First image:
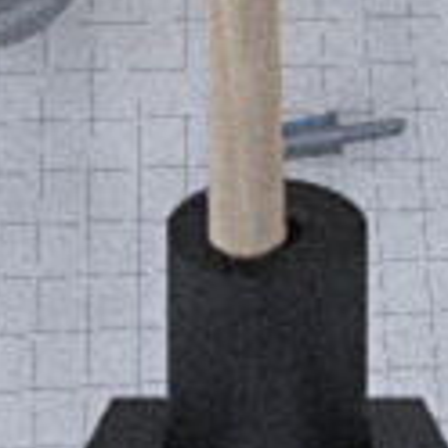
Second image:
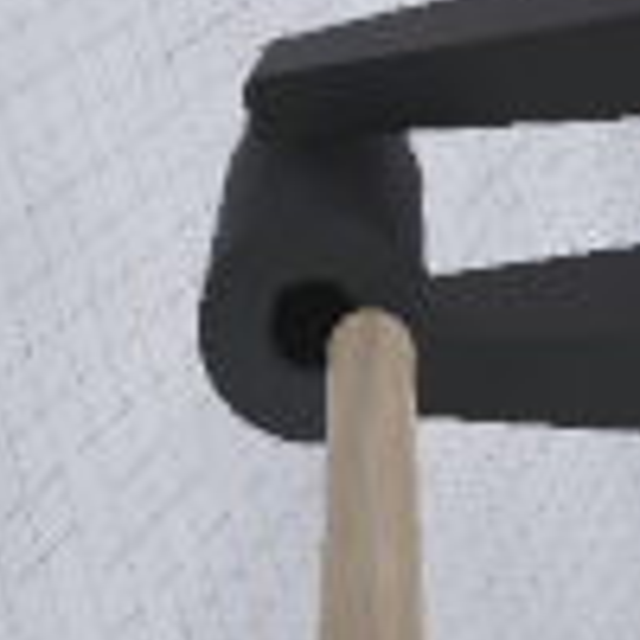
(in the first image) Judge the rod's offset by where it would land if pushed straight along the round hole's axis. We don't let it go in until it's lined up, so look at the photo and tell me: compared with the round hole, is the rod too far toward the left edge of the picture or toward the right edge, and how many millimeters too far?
Toward the left edge, 2 mm

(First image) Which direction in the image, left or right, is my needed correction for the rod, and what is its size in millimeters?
Right, 2 mm

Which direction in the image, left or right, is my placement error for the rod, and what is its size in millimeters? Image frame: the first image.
Left, 2 mm

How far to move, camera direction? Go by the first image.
4 mm away from the camera.

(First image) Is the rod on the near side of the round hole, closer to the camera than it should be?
Yes
